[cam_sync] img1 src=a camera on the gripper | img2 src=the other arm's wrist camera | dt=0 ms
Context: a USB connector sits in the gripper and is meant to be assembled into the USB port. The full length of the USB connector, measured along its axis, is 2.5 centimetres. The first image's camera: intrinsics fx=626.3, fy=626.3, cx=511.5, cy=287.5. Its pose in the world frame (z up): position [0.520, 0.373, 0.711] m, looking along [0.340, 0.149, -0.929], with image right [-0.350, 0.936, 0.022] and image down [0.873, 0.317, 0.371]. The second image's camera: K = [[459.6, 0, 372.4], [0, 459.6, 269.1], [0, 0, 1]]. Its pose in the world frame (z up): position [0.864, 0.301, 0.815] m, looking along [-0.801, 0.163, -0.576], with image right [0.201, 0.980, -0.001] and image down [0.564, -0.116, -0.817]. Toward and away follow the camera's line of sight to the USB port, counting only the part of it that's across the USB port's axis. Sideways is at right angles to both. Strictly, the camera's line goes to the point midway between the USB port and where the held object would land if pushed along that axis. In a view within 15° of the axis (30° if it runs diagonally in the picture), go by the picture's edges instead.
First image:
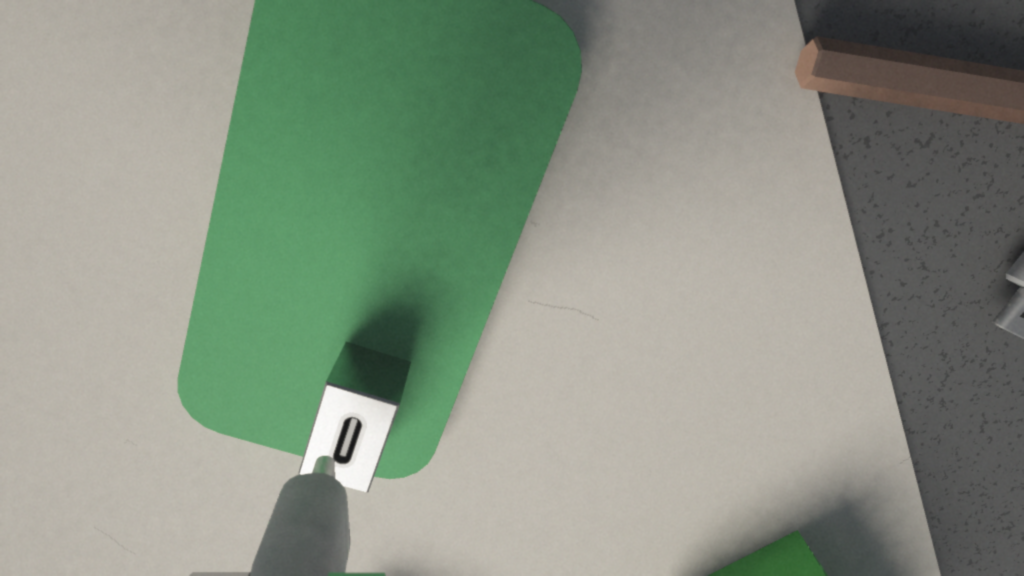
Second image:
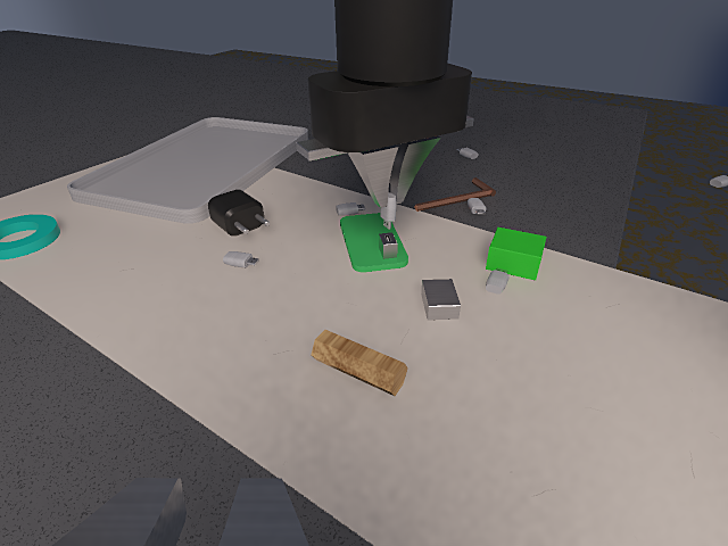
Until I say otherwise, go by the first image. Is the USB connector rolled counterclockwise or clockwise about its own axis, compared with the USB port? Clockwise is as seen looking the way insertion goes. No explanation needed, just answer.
counterclockwise
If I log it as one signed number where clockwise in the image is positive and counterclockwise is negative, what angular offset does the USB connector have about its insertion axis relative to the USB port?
-19°
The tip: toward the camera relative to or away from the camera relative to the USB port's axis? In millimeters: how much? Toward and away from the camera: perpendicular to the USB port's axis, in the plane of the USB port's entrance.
toward, 0.3 mm
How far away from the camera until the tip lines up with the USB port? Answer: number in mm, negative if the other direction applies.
0.3
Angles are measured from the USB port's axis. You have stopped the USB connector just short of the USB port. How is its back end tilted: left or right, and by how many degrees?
Right, 3°
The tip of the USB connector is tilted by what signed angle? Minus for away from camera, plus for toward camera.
-5°
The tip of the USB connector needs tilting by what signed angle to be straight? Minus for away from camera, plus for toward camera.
+5°
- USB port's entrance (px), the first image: [347, 440]
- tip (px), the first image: [326, 481]
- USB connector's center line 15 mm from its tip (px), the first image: [302, 567]
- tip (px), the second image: [387, 227]
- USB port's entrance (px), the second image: [388, 238]
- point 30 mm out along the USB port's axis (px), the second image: [388, 202]
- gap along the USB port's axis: 9.5 mm
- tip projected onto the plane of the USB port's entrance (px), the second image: [387, 238]
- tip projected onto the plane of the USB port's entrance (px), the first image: [343, 437]
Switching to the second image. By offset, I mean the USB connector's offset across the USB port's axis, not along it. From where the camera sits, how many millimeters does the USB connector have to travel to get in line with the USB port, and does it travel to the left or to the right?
0.7 mm, to the right
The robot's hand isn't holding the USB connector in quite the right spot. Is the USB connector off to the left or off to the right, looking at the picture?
It's off to the left.
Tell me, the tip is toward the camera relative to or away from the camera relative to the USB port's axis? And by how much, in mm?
away, 0.1 mm
